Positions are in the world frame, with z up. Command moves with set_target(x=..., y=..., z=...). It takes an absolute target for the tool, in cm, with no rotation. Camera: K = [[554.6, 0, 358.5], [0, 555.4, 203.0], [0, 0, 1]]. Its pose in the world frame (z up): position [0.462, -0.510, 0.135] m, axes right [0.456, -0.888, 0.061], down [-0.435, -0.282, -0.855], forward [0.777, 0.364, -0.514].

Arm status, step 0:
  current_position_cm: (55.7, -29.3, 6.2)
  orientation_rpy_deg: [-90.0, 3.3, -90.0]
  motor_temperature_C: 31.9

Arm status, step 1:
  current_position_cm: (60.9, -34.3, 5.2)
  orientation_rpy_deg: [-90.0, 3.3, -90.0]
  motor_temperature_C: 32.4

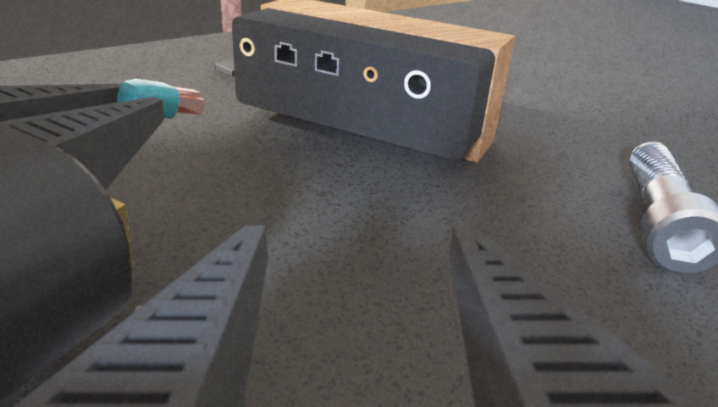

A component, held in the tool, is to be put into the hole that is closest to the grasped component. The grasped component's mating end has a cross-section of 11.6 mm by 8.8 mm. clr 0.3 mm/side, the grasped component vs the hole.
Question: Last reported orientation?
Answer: [-90.0, 3.3, -90.0]

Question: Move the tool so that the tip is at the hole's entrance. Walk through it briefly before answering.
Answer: Now at (60.9, -34.3, 5.2)
Move by (7.7, 0.4, 0.3)
x: 60.9 + 7.7 = 68.6
y: -34.3 + 0.4 = -33.9
z: 5.2 + 0.3 = 5.5
Final answer: set_target(x=68.6, y=-33.9, z=5.5)

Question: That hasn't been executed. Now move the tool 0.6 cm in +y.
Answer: set_target(x=60.9, y=-33.7, z=5.2)
